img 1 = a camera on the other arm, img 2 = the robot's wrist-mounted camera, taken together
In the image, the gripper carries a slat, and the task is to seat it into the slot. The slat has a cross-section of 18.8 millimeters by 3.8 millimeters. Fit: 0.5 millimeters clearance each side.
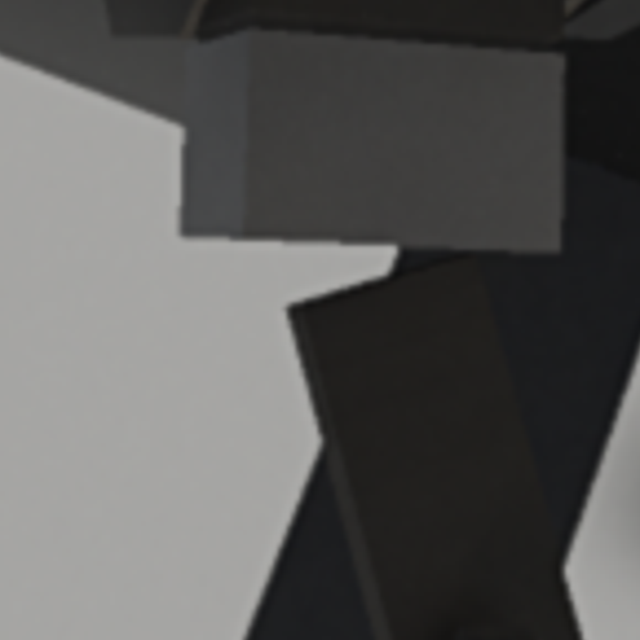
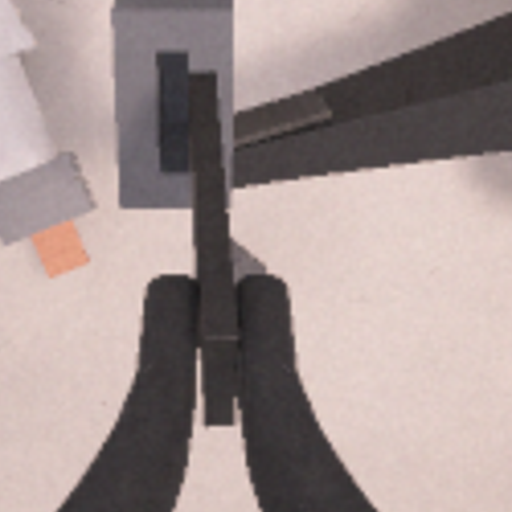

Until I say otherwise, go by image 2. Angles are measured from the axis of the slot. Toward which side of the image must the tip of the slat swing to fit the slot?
Right
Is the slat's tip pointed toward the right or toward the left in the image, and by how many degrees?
Toward the left, 4.4°
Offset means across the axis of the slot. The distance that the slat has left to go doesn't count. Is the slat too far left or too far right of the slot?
right
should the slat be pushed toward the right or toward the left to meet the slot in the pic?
toward the left
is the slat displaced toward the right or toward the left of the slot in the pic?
toward the right
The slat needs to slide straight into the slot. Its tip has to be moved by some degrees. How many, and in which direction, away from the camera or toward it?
16.8 degrees, away from the camera.
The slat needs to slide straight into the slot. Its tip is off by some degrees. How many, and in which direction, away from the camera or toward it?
16.8 degrees, toward the camera.
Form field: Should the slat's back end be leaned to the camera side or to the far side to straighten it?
The back end should be leaned 16.8° to the camera side.
